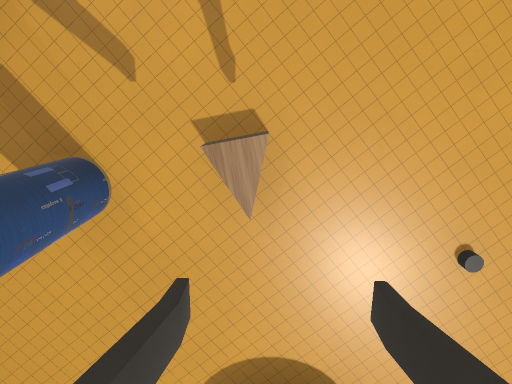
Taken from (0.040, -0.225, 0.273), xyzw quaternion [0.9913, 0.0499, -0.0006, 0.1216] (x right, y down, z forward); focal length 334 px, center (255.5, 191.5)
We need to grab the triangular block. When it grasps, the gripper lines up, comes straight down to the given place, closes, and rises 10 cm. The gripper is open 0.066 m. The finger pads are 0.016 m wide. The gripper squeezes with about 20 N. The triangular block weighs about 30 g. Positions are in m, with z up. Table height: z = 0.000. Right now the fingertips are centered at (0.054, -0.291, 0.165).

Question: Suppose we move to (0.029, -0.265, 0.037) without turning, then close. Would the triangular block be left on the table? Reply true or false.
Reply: true
